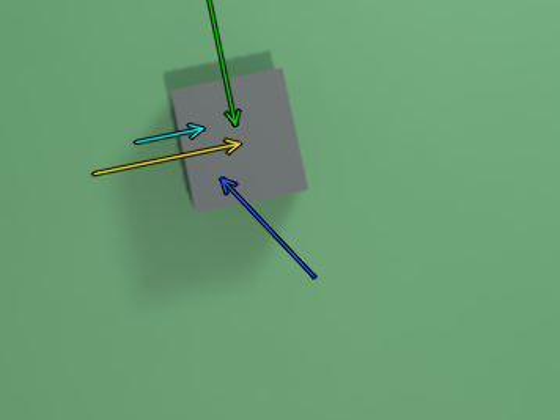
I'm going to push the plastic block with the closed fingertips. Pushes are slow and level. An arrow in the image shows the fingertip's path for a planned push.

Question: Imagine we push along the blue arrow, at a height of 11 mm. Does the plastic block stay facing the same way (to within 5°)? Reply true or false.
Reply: false
